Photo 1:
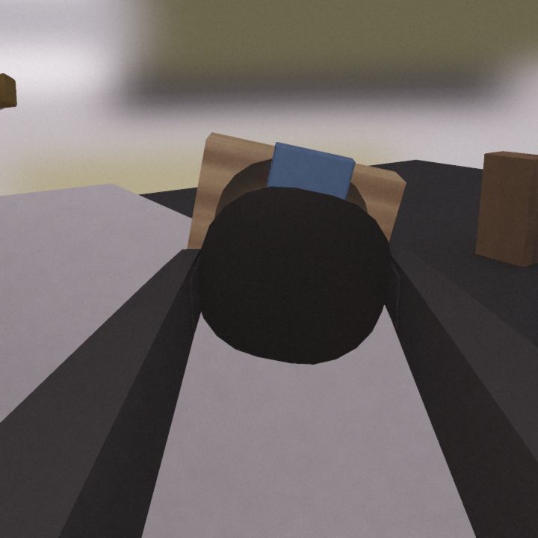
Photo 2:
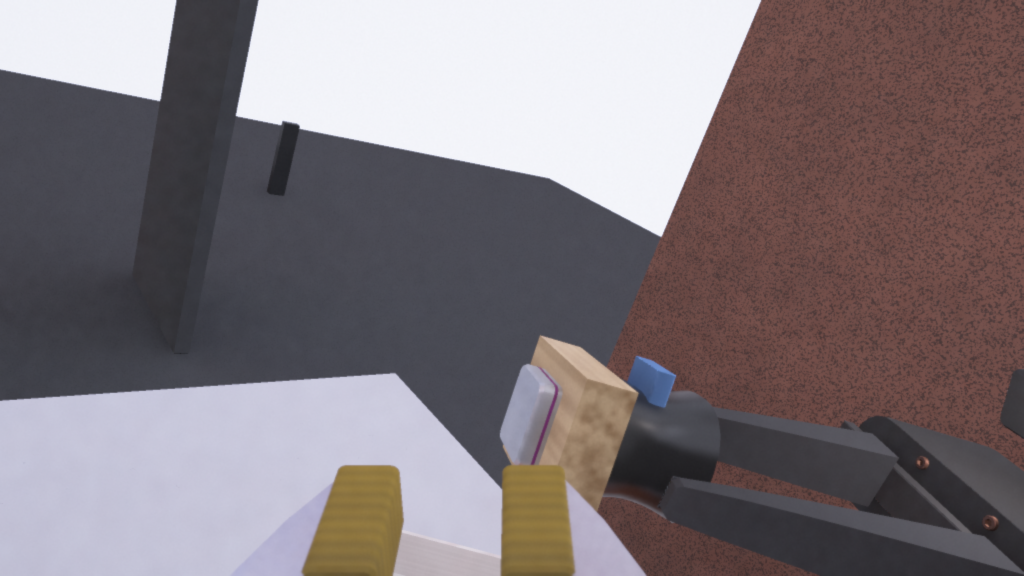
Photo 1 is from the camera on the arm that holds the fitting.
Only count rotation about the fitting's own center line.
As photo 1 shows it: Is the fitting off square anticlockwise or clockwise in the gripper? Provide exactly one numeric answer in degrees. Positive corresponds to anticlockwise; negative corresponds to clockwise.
-13

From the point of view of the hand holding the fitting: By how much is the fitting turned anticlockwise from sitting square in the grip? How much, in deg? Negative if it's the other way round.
-13

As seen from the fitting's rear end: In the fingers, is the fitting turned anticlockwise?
no
